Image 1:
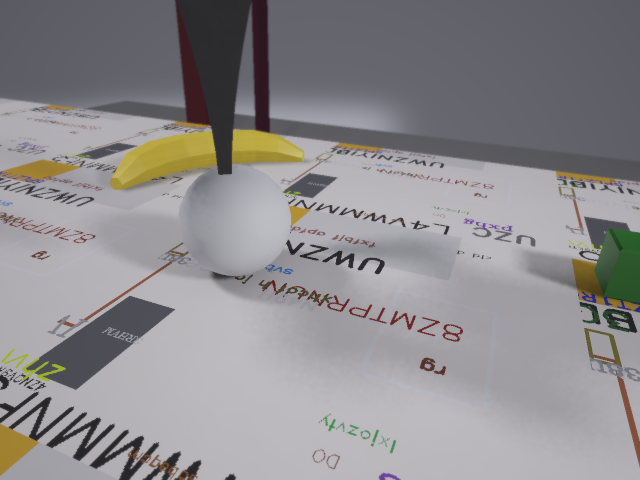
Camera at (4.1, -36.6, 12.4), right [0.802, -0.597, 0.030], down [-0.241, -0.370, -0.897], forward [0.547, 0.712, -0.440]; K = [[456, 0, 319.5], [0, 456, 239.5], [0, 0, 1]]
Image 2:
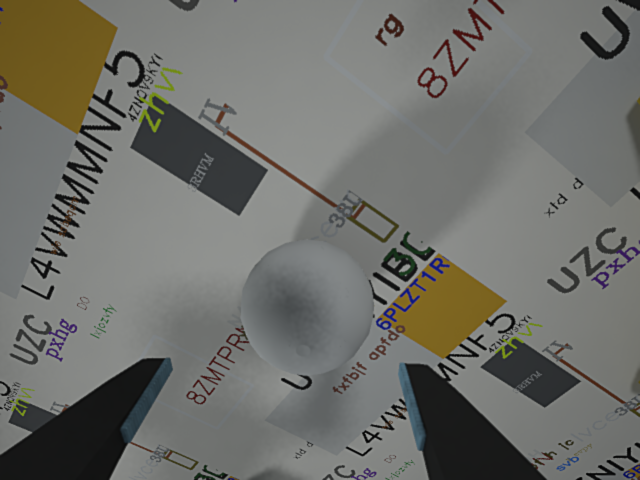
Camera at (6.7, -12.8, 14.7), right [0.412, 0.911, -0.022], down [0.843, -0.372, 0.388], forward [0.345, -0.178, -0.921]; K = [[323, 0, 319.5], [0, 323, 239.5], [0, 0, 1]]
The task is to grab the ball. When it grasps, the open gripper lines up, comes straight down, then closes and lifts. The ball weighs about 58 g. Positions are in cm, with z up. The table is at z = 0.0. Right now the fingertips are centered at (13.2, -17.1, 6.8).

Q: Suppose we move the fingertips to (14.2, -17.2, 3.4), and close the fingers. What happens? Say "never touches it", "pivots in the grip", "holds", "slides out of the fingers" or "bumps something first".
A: holds

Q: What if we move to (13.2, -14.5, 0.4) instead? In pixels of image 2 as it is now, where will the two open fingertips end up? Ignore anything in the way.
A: (275, 249) and (423, 251)

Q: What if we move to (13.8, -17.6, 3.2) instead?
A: (208, 314) and (376, 317)

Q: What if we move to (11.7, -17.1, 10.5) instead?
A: (45, 445) and (411, 455)

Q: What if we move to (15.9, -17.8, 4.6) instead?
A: (219, 375) and (393, 379)

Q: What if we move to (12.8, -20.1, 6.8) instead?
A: (91, 380) and (309, 385)

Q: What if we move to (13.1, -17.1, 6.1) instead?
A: (179, 344) and (392, 349)

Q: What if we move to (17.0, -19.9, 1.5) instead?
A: (213, 355) and (350, 358)
